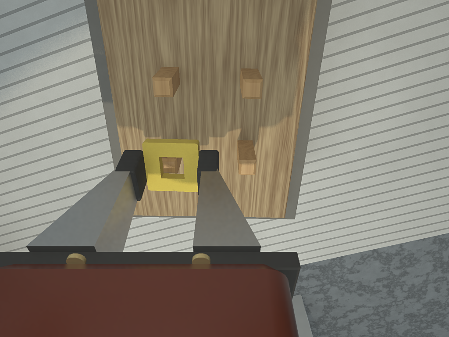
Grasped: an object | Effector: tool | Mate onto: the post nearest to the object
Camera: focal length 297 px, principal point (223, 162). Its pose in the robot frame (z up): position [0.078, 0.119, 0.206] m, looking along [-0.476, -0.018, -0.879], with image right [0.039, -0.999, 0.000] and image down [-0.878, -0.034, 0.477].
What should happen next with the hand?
Swing the object's rear end 4° right, pivoting on its leading end. Shift the object 1.9 mm left and 3.5 mm away from the camera. Then slide it straight on.
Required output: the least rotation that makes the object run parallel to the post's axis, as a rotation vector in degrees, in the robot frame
[3, -2, 0]
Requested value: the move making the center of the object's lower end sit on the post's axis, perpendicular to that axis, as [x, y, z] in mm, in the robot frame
[-2.8, 2.9, 0.0]
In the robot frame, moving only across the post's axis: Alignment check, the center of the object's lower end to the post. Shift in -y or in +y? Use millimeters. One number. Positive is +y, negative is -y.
2.9
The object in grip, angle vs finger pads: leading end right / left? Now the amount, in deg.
right, 3°
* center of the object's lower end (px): (174, 163)
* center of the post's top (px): (168, 167)
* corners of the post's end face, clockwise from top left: (161, 161), (174, 161), (175, 172), (162, 172)
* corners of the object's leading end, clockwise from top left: (145, 138), (199, 139), (201, 186), (150, 185)
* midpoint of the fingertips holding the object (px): (173, 164)
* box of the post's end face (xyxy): [161, 161, 175, 172]
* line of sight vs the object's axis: 30°
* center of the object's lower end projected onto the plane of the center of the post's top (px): (174, 162)
